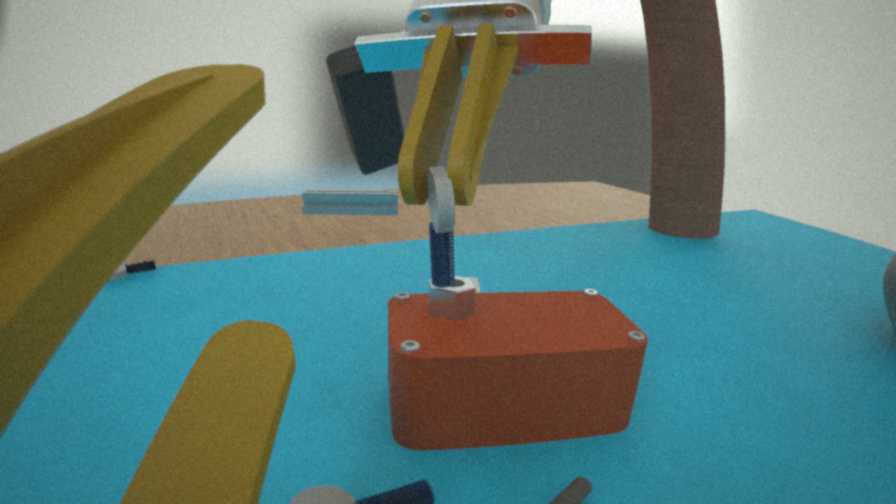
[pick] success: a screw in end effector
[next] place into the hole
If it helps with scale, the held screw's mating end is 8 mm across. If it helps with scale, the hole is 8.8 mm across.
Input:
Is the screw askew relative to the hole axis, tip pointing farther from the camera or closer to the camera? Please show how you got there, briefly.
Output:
If it were straight, the screw would be seen about 70° from end-on
It's seen about 61° from end-on
Its tail end leans 70 - 61 = 9° closer to the camera, so its tip points farther from the camera
=> farther
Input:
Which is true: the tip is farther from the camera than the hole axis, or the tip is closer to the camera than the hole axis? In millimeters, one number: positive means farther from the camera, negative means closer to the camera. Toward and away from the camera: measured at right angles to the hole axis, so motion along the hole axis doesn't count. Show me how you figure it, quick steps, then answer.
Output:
Tip at (443, 282), hole at (452, 282)
Gap along the axis ≈ 2.1 mm
Pushed straight in, it lands at (442, 288)
Its miss has a component of 6.3 px closer to the camera
Scale that way ≈ 1.04 px/mm
Offset = 6.3 / 1.04 = 6.1 mm
=> -6.1
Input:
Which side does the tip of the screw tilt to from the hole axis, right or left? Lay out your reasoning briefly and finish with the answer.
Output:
Tip at (443, 282)
30 mm back along its center line: (439, 195)
If it were straight, that would be at (446, 191)
The difference has a component of 6.6 px left
At about 3.26 px/mm, that's 6.6 / 3.26 = 2.0 mm
Its tail end leans asin(2.0 / 30) = 4° that way, so its tip points right
=> right
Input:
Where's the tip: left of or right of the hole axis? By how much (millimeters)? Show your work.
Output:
Tip at (443, 282), hole at (452, 282)
Gap along the axis ≈ 2.1 mm
Pushed straight in, it lands at (442, 288)
Its miss has a component of 9.0 px left
Scale that way ≈ 3.0 px/mm
Offset = 9.0 / 3.0 = 3.0 mm
=> left, 3.0 mm
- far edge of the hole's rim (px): (452, 278)
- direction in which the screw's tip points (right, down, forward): [0.03, 0.90, 0.42]
